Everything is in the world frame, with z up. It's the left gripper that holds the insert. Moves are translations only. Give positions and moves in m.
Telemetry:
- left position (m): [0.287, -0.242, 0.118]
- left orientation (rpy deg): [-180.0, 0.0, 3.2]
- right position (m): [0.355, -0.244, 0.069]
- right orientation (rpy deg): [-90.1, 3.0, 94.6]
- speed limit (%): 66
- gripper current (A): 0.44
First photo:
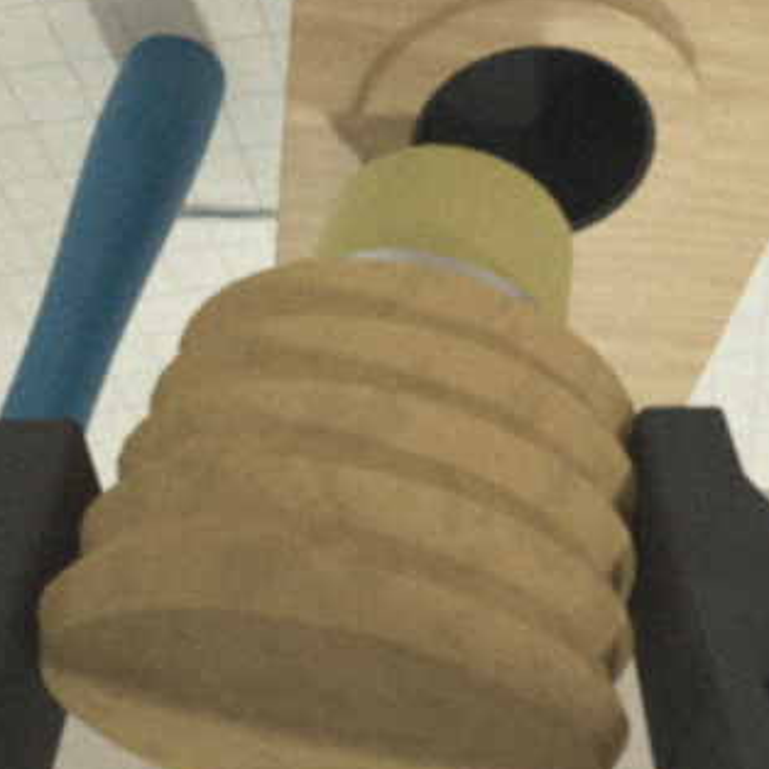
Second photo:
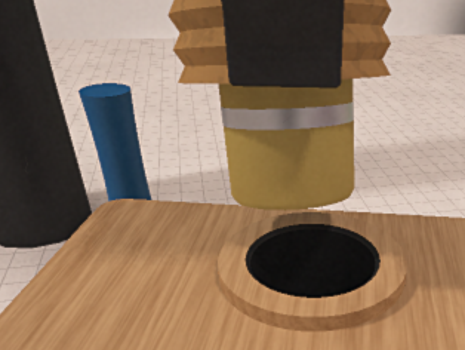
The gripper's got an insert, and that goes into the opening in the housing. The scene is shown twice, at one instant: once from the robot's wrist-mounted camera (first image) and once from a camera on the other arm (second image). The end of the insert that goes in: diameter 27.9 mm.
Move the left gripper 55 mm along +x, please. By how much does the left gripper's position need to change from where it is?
[0.055, 0.000, 0.000]

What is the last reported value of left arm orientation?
[-180.0, 0.0, 3.2]
